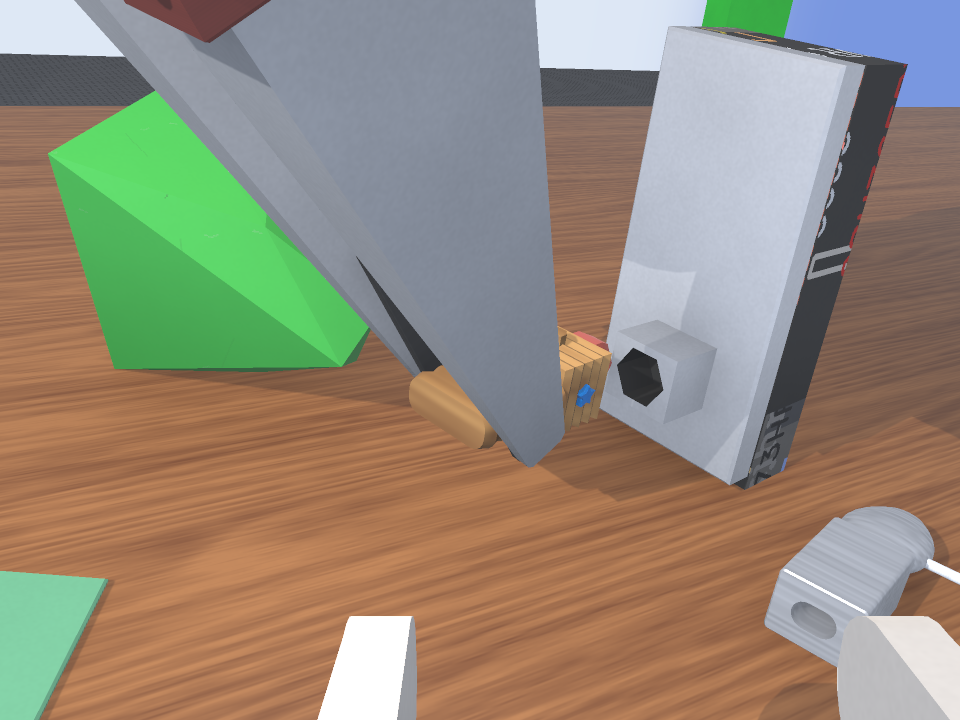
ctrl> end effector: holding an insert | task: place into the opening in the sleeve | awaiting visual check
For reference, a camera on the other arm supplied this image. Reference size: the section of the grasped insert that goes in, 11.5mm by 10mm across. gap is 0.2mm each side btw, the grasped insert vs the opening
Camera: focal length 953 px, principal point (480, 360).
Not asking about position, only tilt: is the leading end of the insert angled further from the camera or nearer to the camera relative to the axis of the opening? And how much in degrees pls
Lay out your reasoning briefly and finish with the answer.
If it were straight, the insert would be seen about 44° from end-on
It's seen about 40° from end-on
Its tail end leans 44 - 40 = 4° nearer to the camera, so its leading end points further from the camera
Answer: 4 deg further
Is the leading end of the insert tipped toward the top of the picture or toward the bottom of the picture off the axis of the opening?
Up
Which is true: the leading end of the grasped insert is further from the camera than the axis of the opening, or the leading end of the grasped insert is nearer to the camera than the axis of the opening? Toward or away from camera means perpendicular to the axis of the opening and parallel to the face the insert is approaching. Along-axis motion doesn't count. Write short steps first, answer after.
Leading end at (596, 355), opening at (639, 377)
Gap along the axis ≈ 0.9 mm
Pushed straight in, it lands at (599, 354)
Its miss has a component of 31.0 px further from the camera
Scale that way ≈ 3.73 px/mm
Offset = 31.0 / 3.73 = 8.3 mm
Answer: Further
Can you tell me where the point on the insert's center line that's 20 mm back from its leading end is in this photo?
(531, 379)
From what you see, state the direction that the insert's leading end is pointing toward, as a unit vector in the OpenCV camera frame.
[0.69, -0.24, 0.68]
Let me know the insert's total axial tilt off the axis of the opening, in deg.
5
